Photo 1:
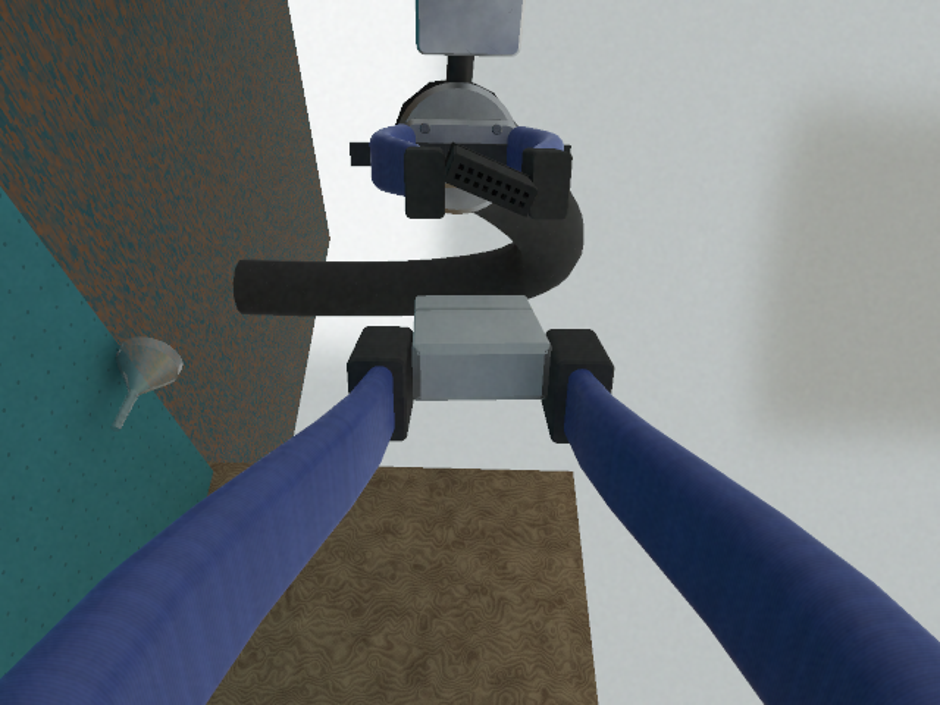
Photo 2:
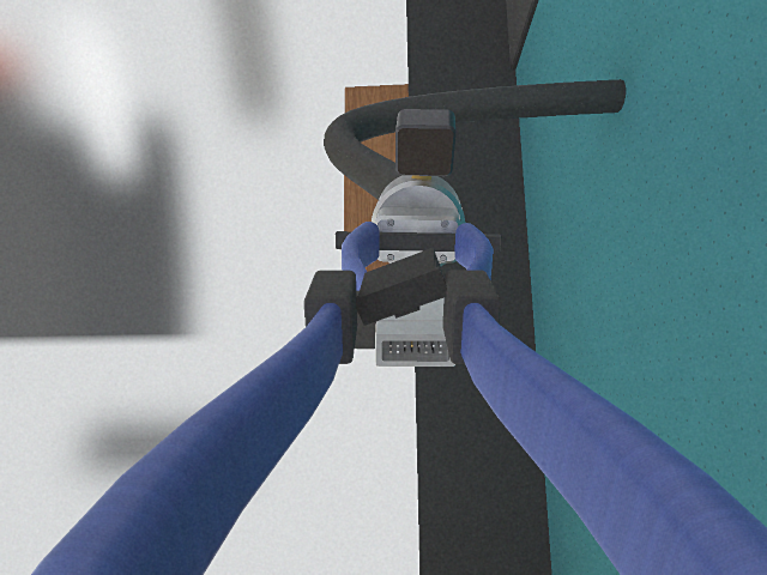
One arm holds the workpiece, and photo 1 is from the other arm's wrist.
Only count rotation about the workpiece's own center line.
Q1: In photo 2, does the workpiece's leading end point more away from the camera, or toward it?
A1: Away
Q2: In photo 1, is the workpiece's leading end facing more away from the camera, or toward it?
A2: Toward
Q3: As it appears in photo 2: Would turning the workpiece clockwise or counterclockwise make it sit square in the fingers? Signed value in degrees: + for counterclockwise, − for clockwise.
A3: -22
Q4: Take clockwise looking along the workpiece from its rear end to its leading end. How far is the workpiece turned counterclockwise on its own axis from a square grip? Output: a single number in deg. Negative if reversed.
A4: 22
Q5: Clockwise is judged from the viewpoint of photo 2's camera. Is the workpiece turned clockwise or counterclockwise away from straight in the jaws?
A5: Counterclockwise
